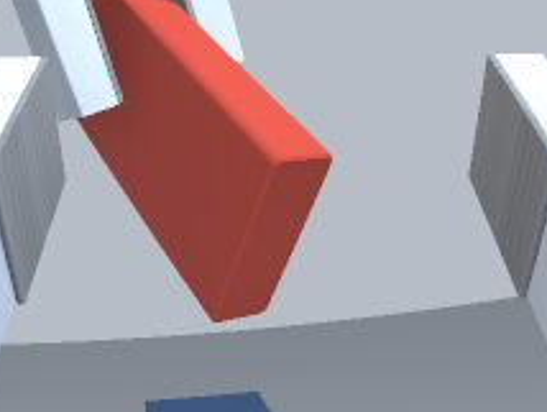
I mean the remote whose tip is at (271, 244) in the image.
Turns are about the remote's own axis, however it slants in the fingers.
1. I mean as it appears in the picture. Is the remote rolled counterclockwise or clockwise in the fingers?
Clockwise
